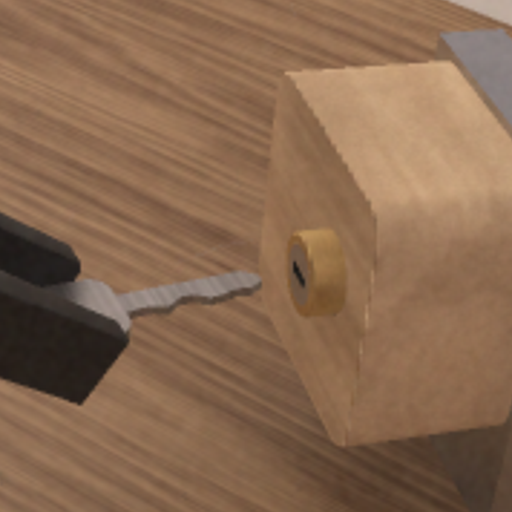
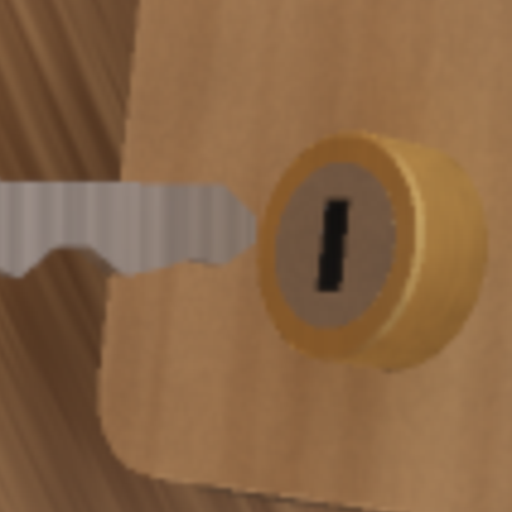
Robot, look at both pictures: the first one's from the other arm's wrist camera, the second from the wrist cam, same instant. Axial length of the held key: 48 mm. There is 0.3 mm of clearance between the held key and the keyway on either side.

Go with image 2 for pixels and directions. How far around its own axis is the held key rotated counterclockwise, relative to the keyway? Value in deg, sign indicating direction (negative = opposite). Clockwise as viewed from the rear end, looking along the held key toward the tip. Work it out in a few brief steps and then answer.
Across its tip, its midline runs from [245, 216] to [245, 243]
Matched to the keyway, that would run from [245, 216] to [245, 243]
So it's rolled about 0°
Answer: 0
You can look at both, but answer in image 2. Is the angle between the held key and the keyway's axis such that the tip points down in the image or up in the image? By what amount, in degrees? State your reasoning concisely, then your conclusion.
Tip at [245, 229]
10 mm back along its center line: [136, 229]
If it were straight, that would be at [137, 210]
The difference has a component of 19.4 px down in the image
At about 14.57 px/mm, that's 19.4 / 14.57 = 1.3 mm
Its rear end leans asin(1.3 / 10) = 7° that way, so its tip points up in the image
Answer: 7° up
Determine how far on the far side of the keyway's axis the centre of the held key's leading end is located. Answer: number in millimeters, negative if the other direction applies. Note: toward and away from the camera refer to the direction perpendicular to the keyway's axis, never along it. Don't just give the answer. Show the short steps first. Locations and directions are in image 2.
Image 2: tip at [245, 229], keyway at [333, 244]
Image 1: tip at [259, 281], keyway at [299, 274]
Let g be the gap along the axis, d the offset away from image 2's camera, and s the offset downward in image 2
s ≈ 0.0 mm
In image 2 it looks 6.3 mm out along the axis: 0.72 g + 0.69 d = 6.3
In image 1 it looks 0.5 mm across the axis (down is positive): 0.72 d + 0.7 s = 0.5
Solving: g = 8.1 mm, d = 0.7 mm
Answer: 0.7
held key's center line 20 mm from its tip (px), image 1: [165, 300]
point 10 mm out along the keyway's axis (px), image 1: [250, 280]
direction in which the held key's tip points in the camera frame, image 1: [0.90, -0.22, 0.38]
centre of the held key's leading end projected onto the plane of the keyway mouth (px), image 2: [327, 244]
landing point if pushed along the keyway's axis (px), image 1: [298, 277]
